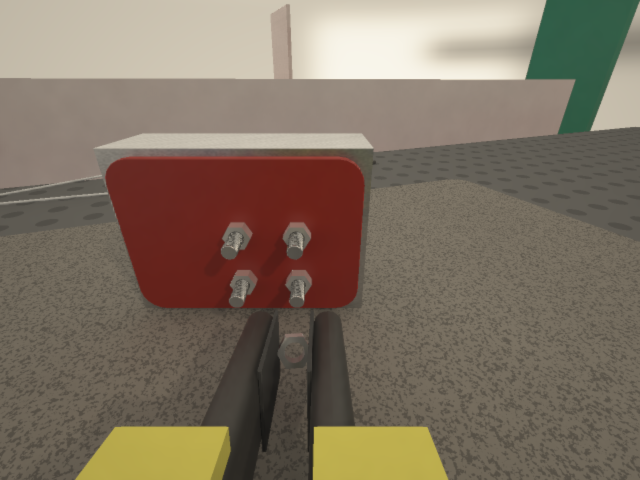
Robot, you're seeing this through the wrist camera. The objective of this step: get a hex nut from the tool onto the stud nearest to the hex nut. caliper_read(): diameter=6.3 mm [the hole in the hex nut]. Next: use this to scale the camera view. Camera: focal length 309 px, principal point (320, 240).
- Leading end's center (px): (294, 348)
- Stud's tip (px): (296, 302)
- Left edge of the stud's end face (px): (289, 301)
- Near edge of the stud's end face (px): (297, 296)
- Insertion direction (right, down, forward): [0.00, -0.46, 0.89]
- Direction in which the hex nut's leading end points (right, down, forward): [-0.11, 0.08, 0.99]
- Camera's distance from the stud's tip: 12.5 cm
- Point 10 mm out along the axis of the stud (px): (294, 319)
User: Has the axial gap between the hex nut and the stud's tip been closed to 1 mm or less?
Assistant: No
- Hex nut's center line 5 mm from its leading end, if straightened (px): (292, 360)
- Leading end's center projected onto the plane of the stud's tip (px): (298, 303)
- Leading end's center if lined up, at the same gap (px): (292, 347)
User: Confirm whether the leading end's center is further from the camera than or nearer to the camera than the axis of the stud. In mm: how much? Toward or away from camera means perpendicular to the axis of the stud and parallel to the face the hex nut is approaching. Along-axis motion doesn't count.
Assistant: 0.5 mm further
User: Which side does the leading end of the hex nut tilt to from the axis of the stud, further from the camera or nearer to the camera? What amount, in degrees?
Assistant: 32 degrees further
